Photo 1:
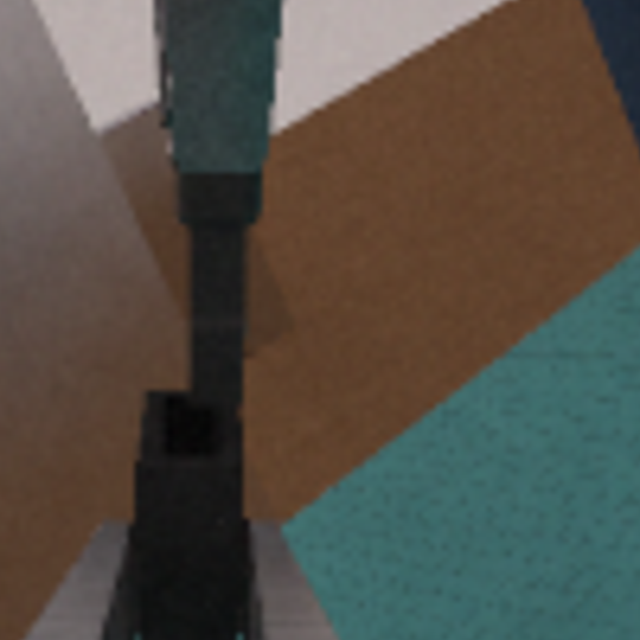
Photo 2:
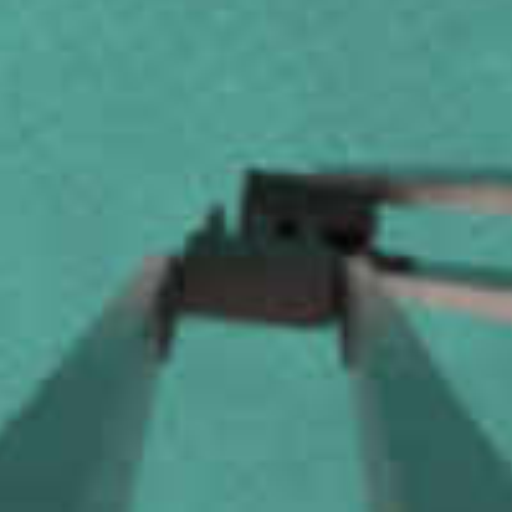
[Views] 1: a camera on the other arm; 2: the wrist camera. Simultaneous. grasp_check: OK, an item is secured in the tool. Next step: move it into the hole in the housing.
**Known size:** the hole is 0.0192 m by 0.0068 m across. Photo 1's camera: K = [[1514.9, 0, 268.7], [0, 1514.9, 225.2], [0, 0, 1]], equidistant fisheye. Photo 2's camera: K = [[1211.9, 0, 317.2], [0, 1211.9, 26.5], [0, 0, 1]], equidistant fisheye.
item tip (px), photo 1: (216, 381)
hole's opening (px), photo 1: (191, 424)
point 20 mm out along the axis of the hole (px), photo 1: (192, 253)
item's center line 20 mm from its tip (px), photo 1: (218, 215)
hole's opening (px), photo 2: (306, 243)
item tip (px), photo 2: (261, 227)
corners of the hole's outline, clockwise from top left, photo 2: (252, 219), (364, 229), (360, 267), (248, 257)
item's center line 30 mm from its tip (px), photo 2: (258, 282)
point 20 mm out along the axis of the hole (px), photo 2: (309, 279)
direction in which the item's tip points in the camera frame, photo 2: [-0.03, -0.10, 0.99]
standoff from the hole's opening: 2 mm
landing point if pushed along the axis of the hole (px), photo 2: (261, 223)
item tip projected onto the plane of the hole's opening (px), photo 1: (216, 400)

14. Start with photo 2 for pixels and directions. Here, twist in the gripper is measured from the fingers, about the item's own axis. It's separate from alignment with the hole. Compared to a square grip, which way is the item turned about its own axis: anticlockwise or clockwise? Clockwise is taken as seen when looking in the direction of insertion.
clockwise

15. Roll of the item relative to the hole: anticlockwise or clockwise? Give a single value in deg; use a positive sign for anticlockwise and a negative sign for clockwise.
-1

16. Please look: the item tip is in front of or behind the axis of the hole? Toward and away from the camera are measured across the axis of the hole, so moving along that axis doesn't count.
in front

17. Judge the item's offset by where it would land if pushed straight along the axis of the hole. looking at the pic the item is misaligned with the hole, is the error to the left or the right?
to the left

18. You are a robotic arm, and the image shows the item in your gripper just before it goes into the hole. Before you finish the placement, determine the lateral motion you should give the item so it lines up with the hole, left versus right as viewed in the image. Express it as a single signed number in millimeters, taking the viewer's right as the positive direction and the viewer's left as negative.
+8 mm

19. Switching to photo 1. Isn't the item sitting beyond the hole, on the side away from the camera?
Yes

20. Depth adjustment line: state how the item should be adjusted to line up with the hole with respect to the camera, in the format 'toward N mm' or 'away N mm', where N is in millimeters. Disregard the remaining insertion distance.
toward 8 mm

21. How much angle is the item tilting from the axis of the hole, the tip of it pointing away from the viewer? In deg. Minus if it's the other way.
0

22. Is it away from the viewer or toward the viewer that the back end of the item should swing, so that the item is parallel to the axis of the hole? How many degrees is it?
0°
